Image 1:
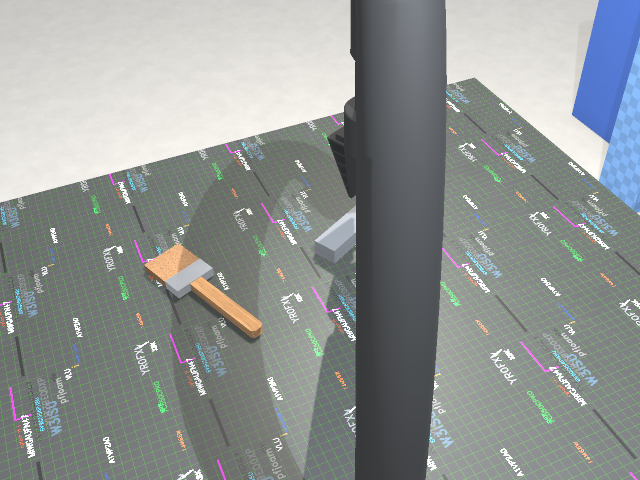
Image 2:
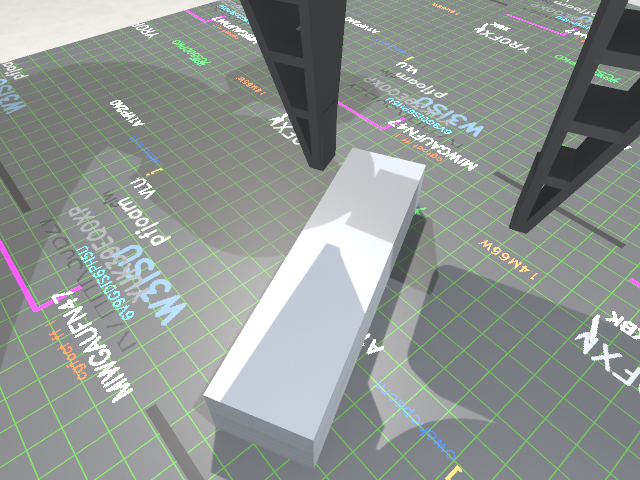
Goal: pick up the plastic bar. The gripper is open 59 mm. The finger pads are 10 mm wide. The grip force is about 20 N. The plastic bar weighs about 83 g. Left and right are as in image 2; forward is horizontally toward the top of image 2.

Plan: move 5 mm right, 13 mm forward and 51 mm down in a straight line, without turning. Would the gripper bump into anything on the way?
Yes
